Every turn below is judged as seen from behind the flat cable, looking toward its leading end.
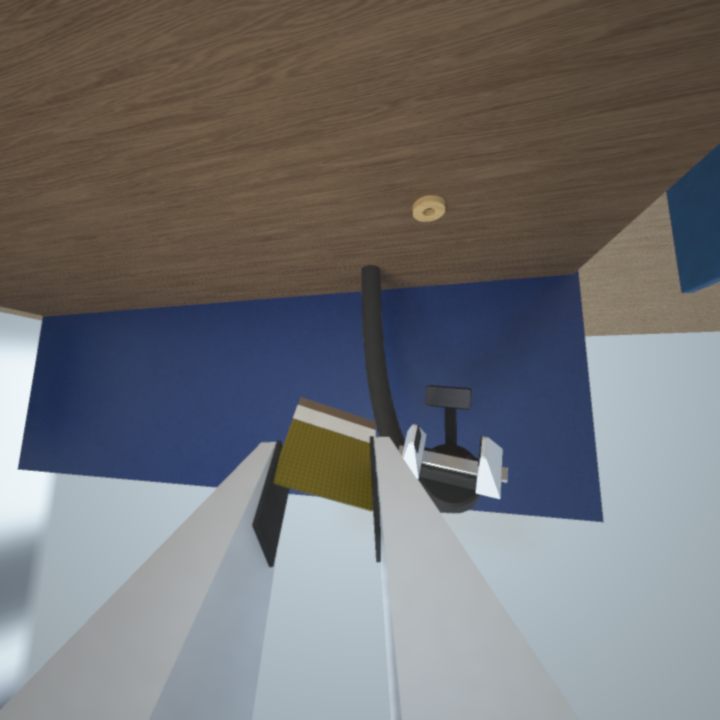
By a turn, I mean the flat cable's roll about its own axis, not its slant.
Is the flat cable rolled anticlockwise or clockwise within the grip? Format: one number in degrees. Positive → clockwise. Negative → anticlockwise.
24
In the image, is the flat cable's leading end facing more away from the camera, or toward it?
away
